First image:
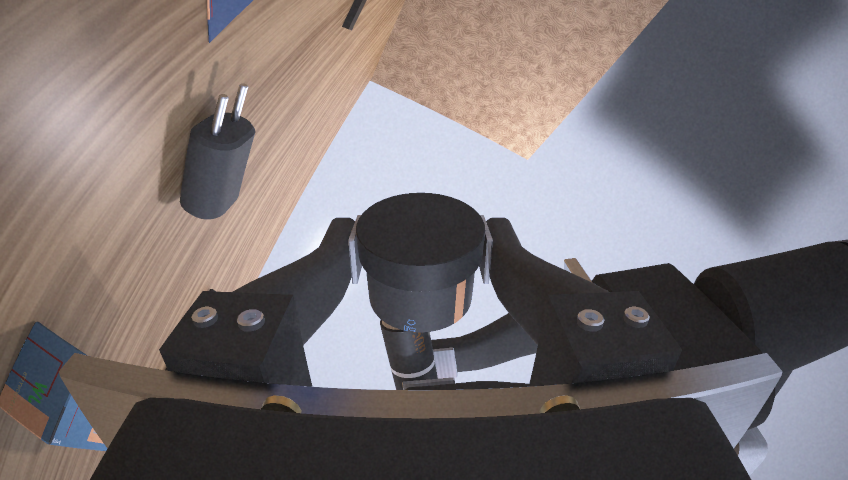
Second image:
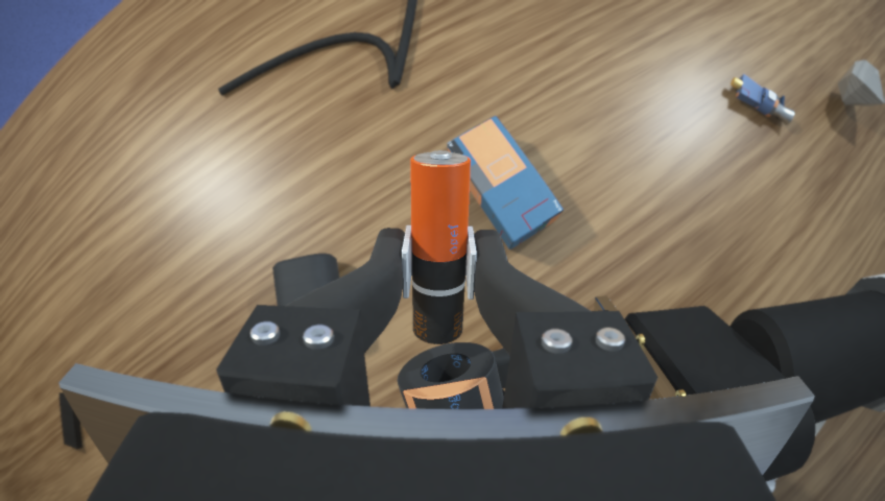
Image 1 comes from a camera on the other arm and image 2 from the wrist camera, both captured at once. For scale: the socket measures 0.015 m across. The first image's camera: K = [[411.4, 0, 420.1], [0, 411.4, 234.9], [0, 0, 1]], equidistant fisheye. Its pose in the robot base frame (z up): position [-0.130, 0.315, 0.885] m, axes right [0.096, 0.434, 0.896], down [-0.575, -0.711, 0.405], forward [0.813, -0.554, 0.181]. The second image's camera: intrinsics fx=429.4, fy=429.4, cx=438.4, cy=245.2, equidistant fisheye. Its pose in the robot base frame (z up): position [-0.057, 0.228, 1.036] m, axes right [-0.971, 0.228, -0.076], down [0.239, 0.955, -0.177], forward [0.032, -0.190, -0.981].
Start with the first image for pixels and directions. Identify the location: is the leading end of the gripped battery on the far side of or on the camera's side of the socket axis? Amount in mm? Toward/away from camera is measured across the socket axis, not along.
Far side, 0.4 mm

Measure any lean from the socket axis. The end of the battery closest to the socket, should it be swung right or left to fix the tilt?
It should be swung right.

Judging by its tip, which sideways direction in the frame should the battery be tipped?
Right

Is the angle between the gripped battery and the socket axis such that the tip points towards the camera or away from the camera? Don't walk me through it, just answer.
Away

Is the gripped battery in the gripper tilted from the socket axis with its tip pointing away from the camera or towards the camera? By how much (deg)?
Away, 16 deg
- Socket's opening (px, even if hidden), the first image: (420, 294)
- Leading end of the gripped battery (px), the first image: (402, 317)
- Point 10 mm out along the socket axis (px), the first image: (420, 319)
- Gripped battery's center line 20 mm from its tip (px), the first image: (413, 369)
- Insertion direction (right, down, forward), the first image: [0.00, -0.82, -0.58]
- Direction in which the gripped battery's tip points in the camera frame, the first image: [-0.15, -0.93, -0.34]
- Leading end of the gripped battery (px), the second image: (437, 330)
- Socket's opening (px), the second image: (445, 367)
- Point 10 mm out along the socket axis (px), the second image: (436, 337)
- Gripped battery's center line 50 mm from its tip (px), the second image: (440, 157)
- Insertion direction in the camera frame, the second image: [0.24, 0.94, 0.26]
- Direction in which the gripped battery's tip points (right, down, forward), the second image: [-0.02, 0.91, 0.42]
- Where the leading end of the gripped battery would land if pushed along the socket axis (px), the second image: (445, 358)
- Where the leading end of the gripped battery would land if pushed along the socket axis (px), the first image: (402, 294)

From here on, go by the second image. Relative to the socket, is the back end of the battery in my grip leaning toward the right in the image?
Yes

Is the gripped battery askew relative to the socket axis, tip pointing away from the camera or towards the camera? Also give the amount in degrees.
Away, 12 deg

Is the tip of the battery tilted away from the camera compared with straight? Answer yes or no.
yes
